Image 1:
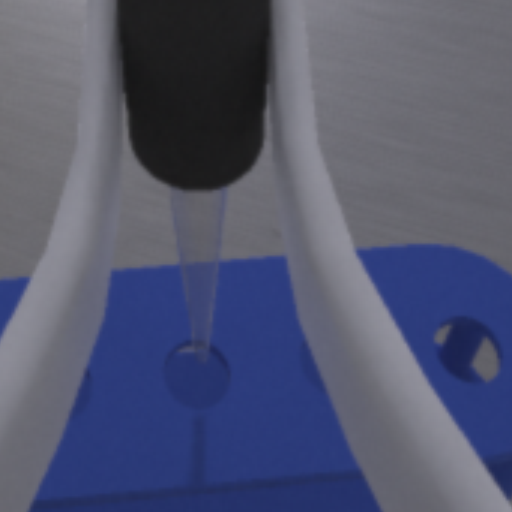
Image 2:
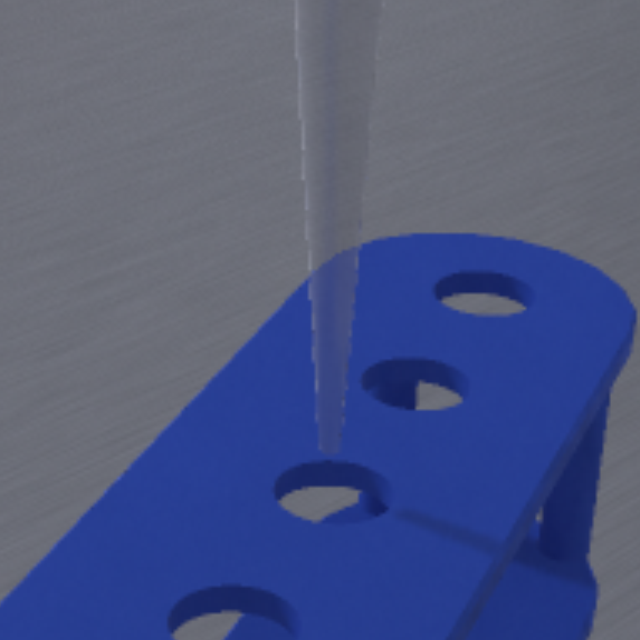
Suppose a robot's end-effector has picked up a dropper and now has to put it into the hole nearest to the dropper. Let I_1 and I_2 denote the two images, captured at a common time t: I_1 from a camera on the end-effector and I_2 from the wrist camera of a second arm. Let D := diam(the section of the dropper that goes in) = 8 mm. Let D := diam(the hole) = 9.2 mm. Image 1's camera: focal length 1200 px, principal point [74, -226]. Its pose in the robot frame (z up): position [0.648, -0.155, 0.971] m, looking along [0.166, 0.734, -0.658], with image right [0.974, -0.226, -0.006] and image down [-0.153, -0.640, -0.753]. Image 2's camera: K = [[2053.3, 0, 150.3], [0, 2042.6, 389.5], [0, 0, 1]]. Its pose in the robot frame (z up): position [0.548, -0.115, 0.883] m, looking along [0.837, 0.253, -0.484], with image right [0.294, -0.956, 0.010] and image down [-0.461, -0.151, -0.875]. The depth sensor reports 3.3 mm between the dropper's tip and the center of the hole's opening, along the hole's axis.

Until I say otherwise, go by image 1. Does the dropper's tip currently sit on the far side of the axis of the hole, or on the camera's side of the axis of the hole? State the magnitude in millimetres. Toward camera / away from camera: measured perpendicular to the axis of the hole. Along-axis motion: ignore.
far side, 0.9 mm

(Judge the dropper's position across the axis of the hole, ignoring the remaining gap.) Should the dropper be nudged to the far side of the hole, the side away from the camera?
No

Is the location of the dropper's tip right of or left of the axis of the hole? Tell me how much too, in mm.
right, 0.3 mm
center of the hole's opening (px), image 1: [196, 373]
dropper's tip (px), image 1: [201, 357]
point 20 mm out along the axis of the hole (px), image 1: [206, 305]
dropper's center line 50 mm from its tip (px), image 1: [196, 154]
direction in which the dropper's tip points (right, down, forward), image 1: [0.08, 0.75, 0.65]
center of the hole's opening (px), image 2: [334, 491]
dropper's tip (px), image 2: [329, 448]
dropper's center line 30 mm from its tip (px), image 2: [337, 81]
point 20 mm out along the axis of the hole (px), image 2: [349, 252]
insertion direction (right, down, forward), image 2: [-0.01, 0.87, 0.48]
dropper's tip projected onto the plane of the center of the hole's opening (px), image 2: [327, 485]
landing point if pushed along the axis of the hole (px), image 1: [200, 367]

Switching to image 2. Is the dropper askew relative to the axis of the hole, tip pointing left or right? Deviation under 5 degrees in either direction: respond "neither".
neither

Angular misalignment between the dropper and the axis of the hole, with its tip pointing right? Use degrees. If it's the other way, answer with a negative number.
2
